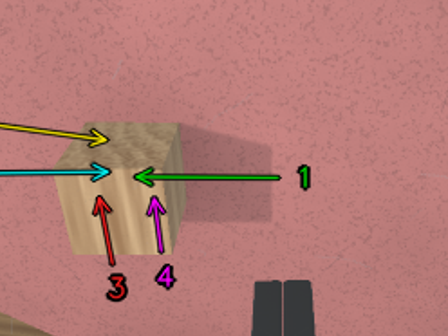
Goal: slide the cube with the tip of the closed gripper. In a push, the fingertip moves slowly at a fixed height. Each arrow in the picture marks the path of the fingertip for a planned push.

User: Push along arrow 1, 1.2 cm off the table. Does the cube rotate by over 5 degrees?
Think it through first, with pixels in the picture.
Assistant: The push goes from [278, 177] to [136, 176].
In the picture, it goes mostly left.
The center of mass is at [127, 186]. Projected to the push's height, it's at [132, 176].
The push's line passes through the center of mass.
Pushing left, through the center of mass, slides it with almost no turn.
Answer: No
